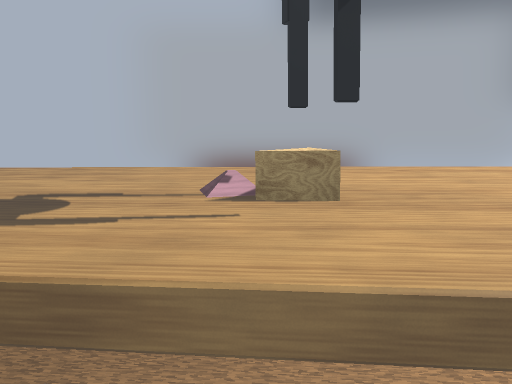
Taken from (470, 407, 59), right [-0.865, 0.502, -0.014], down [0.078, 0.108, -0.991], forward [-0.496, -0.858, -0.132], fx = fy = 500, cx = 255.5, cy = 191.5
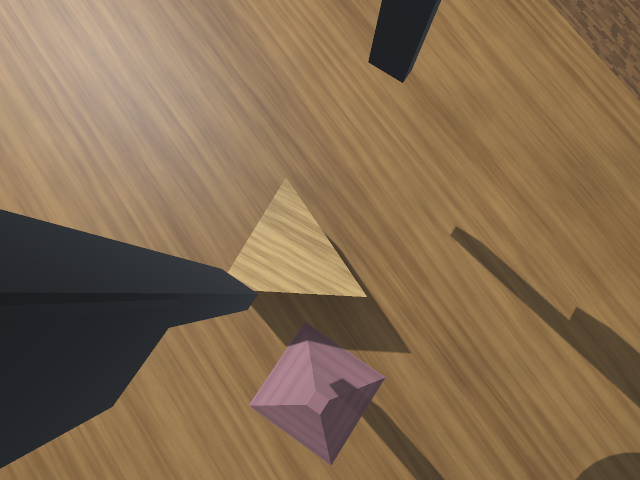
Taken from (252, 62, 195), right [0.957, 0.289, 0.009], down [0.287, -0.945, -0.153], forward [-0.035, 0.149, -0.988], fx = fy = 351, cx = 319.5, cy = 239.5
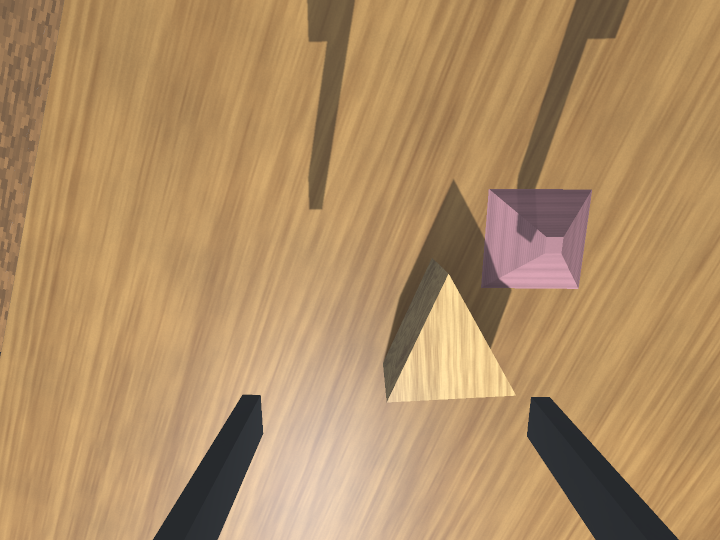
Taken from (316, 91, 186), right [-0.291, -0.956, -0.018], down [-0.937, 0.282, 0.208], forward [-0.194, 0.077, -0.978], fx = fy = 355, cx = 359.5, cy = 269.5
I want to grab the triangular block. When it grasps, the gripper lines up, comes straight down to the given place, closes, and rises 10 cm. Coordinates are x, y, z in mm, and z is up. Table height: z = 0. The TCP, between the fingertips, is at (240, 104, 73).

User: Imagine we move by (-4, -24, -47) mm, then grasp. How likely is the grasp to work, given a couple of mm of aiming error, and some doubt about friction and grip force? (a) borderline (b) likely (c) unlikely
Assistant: a

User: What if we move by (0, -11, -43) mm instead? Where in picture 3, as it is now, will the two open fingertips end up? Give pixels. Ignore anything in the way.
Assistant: (311, 351) and (510, 352)

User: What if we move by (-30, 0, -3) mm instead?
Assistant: (291, 474) and (539, 476)

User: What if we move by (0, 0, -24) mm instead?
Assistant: (278, 378) and (502, 380)

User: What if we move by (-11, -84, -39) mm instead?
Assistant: (467, 334) and (677, 335)

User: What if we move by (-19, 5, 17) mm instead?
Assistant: (253, 498) and (547, 501)

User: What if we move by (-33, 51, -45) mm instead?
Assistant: (216, 439) and (400, 441)

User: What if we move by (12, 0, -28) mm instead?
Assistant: (272, 349) and (492, 350)

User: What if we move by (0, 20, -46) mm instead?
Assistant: (252, 365) and (444, 366)
